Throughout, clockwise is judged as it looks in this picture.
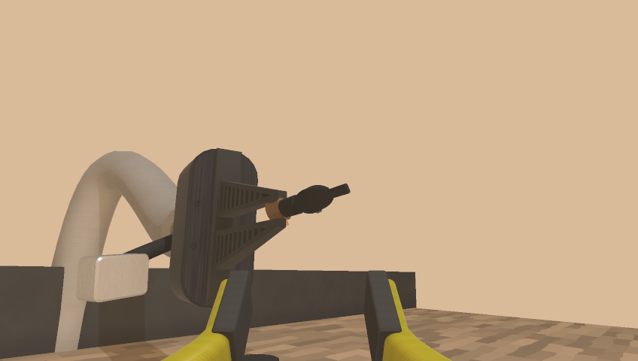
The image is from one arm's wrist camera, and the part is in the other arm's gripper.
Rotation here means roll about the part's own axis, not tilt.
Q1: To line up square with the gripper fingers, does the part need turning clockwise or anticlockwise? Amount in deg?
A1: clockwise, 29°
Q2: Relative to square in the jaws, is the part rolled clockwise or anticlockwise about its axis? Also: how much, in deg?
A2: anticlockwise, 29°
